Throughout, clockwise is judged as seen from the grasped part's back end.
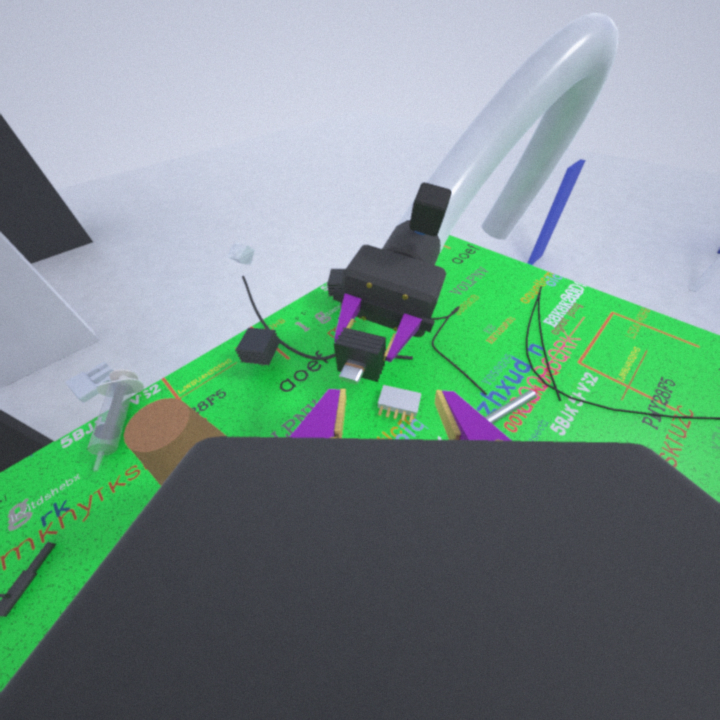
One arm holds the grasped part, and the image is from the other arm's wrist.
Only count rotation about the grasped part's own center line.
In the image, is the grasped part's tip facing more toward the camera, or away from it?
toward
